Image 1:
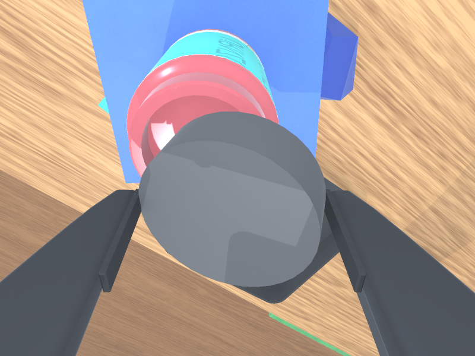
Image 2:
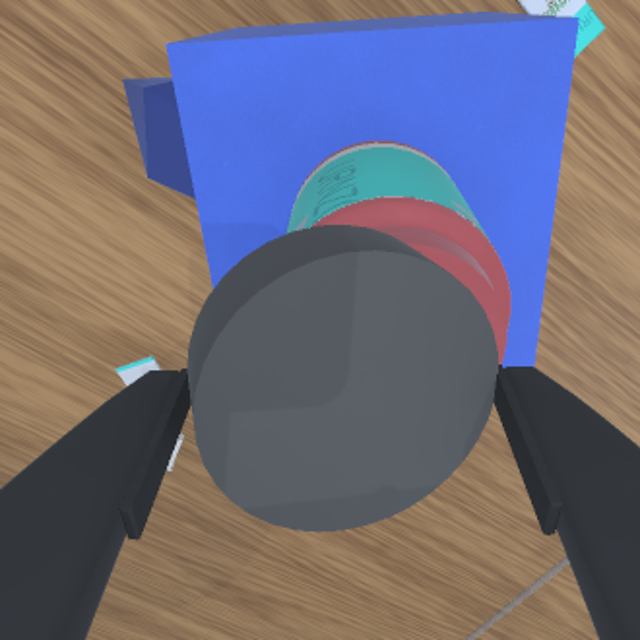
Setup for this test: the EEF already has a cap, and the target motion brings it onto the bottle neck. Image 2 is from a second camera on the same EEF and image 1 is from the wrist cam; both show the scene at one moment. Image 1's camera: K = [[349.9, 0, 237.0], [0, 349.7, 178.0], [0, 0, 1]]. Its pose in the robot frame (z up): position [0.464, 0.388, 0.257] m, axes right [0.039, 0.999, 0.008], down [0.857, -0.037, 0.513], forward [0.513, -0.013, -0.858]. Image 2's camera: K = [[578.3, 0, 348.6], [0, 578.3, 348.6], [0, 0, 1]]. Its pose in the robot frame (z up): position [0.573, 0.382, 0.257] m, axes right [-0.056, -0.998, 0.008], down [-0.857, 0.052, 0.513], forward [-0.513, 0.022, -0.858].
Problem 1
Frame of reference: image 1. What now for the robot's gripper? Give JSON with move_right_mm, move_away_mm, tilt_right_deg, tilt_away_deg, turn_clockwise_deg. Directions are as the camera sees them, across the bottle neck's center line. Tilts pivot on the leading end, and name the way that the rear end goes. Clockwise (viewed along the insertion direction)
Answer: {"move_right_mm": -13.1, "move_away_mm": -4.4, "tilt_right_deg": 16, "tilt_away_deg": -7, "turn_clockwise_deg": 0}
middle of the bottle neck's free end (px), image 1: (200, 152)
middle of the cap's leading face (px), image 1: (241, 187)
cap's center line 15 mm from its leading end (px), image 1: (225, 221)
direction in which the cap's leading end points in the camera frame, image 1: [0.28, -0.56, 0.78]
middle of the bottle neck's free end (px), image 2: (395, 351)
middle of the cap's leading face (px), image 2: (329, 361)
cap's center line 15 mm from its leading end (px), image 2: (355, 403)
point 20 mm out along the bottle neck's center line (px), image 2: (404, 412)
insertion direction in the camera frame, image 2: [-0.01, -0.51, 0.86]
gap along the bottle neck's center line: 12 mm
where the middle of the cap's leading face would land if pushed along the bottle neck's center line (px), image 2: (330, 327)
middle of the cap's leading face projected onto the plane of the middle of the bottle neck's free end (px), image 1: (240, 167)
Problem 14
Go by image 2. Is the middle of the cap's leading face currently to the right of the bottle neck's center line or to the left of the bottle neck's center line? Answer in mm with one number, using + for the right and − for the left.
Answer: -12
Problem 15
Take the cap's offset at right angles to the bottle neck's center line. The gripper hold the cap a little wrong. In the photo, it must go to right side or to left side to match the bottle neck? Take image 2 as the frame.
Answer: Right side
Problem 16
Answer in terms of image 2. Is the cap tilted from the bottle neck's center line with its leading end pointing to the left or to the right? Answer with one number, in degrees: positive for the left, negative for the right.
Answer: 17
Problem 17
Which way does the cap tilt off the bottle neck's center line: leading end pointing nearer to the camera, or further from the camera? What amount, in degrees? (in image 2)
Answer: further, 4°
